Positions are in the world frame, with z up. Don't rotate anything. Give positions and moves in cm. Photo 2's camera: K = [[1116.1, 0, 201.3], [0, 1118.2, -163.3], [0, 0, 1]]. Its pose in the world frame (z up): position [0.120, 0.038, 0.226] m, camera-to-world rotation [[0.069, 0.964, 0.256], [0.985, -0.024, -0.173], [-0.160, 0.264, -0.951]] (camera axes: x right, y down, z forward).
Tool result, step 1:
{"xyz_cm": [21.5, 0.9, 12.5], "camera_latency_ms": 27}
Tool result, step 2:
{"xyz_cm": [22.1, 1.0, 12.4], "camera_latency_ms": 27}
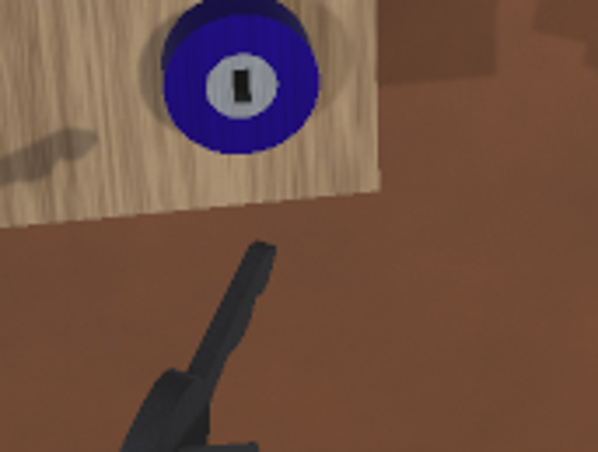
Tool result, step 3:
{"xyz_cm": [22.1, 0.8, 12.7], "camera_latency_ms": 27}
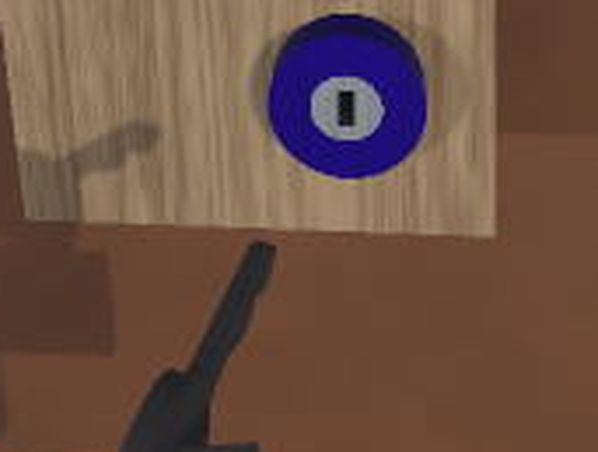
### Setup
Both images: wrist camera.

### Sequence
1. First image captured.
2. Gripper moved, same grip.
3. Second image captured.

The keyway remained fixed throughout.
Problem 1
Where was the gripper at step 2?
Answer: [22.1, 1.0, 12.4]
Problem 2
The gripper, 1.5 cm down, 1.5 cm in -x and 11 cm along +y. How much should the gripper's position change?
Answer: [-1.5, 11.0, -1.5]
